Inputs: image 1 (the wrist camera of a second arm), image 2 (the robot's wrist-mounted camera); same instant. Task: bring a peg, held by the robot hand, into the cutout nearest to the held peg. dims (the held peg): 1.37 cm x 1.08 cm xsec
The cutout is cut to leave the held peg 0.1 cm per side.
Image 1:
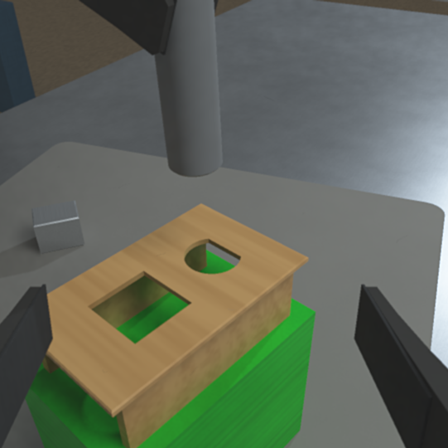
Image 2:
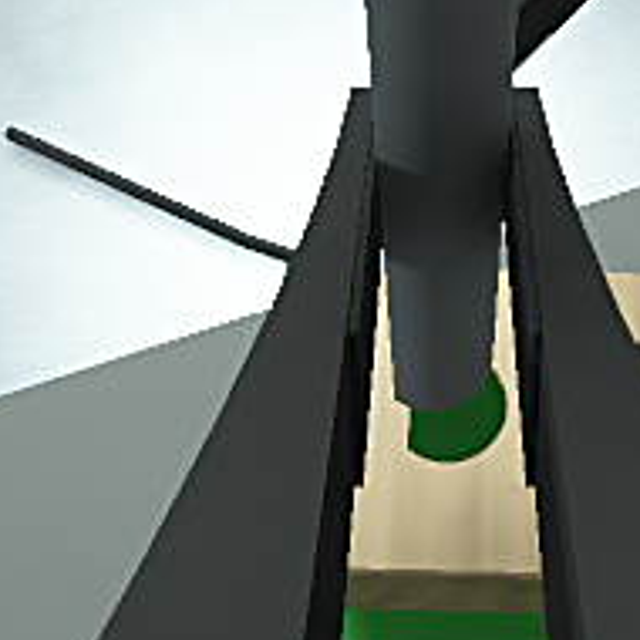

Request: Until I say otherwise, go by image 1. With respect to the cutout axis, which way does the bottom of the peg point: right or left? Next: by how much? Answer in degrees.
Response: right, 2°
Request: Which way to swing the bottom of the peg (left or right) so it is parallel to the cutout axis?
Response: left
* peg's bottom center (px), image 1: (195, 164)
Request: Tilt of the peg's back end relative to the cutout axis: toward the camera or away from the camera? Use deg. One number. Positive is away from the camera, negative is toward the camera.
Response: 0
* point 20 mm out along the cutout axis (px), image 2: (444, 327)
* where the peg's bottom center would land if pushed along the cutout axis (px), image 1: (199, 244)
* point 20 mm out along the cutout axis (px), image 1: (210, 192)
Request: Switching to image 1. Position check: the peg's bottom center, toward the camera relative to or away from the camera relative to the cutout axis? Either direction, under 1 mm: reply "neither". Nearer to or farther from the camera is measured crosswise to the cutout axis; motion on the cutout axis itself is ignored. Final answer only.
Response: away
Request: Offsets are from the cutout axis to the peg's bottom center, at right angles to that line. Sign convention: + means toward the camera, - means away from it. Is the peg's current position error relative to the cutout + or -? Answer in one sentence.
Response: The error is -.
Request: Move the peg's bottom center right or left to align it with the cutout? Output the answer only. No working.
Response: right
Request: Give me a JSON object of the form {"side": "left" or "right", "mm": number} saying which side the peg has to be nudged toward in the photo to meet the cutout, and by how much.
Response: {"side": "right", "mm": 3.3}
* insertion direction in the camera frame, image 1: [0.04, 0.78, 0.62]
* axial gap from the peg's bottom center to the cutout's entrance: 25.2 mm
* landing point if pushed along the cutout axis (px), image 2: (437, 447)
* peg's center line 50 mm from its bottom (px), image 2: (426, 70)
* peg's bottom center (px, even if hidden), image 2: (431, 353)
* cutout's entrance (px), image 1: (212, 255)
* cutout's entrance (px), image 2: (447, 403)
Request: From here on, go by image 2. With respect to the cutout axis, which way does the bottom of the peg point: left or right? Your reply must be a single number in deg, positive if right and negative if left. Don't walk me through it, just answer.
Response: -1
